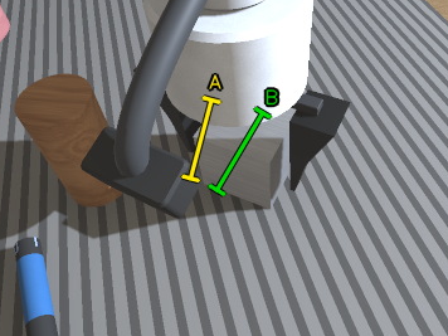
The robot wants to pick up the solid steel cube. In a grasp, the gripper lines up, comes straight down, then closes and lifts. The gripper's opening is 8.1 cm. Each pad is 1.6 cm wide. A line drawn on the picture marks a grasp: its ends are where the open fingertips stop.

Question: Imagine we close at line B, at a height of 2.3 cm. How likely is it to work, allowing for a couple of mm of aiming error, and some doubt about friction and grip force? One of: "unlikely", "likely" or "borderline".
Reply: likely
